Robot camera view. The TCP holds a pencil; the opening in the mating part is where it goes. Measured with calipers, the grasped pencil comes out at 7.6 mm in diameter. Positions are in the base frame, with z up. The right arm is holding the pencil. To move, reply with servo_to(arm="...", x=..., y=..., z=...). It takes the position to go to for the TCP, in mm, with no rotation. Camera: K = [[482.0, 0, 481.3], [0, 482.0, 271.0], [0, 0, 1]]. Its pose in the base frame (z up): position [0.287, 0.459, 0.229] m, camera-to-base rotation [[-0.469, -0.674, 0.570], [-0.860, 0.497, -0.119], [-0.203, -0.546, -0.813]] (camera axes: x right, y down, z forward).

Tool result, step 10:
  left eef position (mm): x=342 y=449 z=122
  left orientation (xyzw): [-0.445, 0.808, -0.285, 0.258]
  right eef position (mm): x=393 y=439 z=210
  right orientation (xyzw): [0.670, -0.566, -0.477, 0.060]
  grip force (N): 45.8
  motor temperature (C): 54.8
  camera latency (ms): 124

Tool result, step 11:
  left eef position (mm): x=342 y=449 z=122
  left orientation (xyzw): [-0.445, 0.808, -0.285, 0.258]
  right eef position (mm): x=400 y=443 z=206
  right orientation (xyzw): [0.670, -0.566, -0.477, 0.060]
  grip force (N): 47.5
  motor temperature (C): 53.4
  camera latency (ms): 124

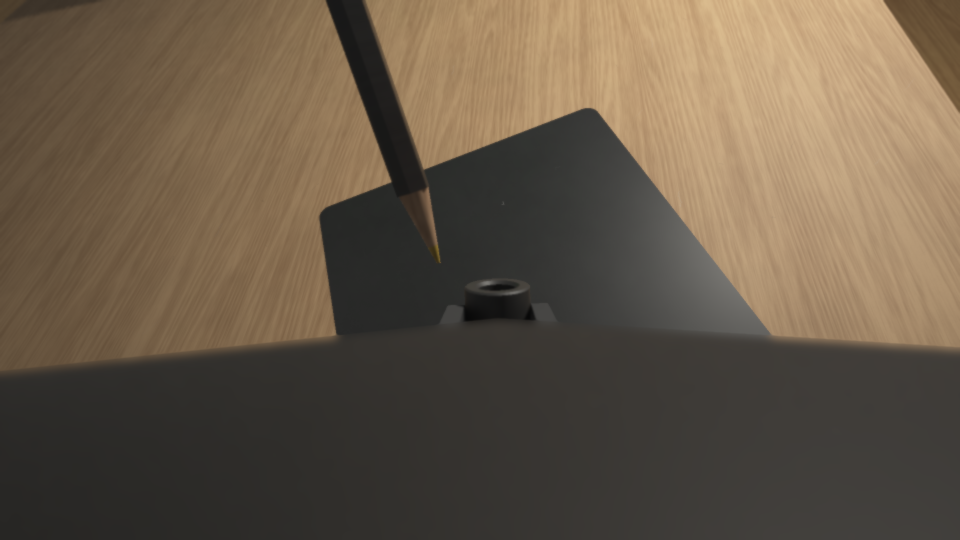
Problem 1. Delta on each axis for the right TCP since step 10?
x=7 y=4 z=-4
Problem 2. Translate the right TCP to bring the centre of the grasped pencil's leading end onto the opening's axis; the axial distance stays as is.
servo_to(arm="right", x=398, y=431, z=200)
